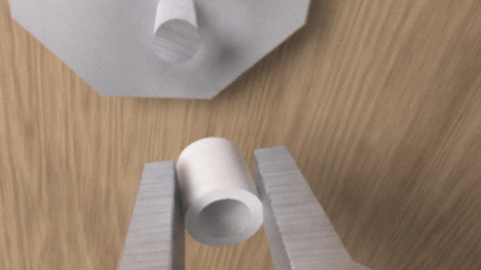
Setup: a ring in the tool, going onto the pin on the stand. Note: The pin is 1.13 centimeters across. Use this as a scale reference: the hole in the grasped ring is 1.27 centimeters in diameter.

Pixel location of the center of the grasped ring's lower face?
(210, 165)
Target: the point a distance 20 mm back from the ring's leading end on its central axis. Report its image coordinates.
(223, 215)
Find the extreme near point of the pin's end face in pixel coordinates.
(174, 18)
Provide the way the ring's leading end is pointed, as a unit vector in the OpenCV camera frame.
[-0.04, -0.56, 0.83]
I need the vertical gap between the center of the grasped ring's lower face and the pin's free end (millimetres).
3.4 mm
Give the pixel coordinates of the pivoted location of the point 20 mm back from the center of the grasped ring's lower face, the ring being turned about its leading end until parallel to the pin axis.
(216, 215)
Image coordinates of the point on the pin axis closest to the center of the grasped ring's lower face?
(176, 46)
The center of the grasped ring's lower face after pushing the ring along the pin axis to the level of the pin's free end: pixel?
(209, 158)
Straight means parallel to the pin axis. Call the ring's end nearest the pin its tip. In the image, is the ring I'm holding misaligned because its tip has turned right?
No
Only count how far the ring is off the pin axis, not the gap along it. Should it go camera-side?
Yes.
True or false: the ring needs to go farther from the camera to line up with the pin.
False
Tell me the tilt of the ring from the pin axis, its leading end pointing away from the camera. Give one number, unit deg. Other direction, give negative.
-1
